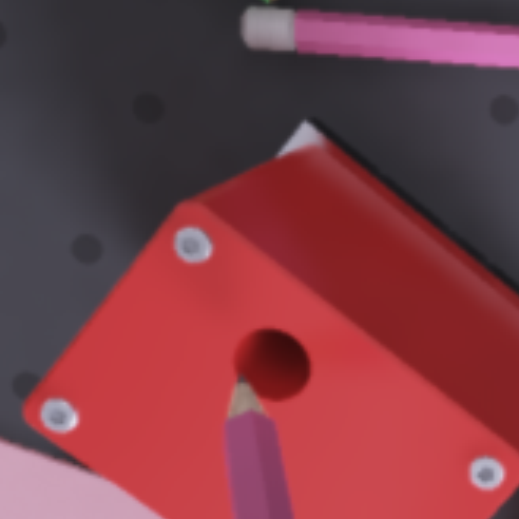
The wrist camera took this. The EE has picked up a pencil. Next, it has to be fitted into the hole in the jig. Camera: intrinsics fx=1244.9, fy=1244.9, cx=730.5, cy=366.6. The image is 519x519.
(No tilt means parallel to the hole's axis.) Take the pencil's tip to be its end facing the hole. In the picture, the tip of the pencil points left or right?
left
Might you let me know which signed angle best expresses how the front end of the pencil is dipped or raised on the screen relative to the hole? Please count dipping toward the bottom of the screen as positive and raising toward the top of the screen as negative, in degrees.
-15°
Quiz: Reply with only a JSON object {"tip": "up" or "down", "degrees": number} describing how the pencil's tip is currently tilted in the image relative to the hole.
{"tip": "up", "degrees": 15}
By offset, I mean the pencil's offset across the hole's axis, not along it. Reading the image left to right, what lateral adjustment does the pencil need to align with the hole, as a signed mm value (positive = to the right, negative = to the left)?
+2.8 mm
